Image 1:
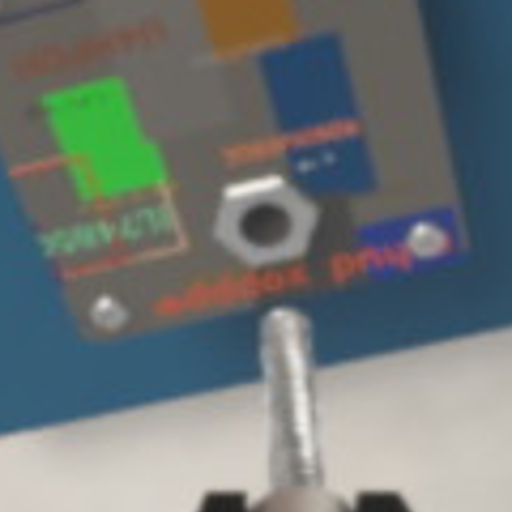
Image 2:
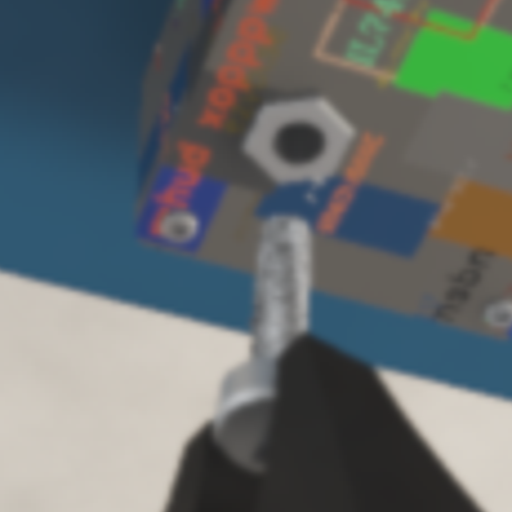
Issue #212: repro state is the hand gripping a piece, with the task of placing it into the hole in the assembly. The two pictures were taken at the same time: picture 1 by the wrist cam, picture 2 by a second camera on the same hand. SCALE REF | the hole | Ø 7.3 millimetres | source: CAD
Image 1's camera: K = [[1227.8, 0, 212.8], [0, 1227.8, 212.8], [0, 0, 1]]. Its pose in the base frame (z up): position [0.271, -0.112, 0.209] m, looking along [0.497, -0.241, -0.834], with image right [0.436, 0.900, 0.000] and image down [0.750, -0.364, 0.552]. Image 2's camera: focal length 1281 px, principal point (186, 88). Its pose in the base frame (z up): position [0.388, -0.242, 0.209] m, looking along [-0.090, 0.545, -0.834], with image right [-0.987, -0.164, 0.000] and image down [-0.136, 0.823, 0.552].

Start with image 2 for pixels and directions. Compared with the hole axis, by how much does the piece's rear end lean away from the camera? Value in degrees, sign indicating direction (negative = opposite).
-5
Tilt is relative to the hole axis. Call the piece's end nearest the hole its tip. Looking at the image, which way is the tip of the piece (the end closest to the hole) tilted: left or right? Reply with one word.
right
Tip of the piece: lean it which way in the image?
Left
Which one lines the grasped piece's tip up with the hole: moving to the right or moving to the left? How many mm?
2.9 mm right
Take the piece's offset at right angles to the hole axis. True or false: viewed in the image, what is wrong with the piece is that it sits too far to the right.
False
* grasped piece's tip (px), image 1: (285, 325)
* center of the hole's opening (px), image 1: (265, 225)
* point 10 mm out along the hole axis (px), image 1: (268, 269)
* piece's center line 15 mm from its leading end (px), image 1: (292, 420)
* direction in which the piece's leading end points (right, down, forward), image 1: [-0.01, -0.65, 0.76]
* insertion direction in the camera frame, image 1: [0.00, -0.55, 0.83]
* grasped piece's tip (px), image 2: (286, 234)
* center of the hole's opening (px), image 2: (299, 143)
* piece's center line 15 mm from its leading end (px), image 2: (280, 314)
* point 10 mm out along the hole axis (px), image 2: (304, 190)
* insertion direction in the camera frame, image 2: [0.00, -0.55, 0.83]
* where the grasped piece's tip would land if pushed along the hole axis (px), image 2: (276, 144)
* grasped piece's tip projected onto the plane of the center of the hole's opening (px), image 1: (278, 239)
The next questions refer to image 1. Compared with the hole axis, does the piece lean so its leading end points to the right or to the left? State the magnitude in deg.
0°
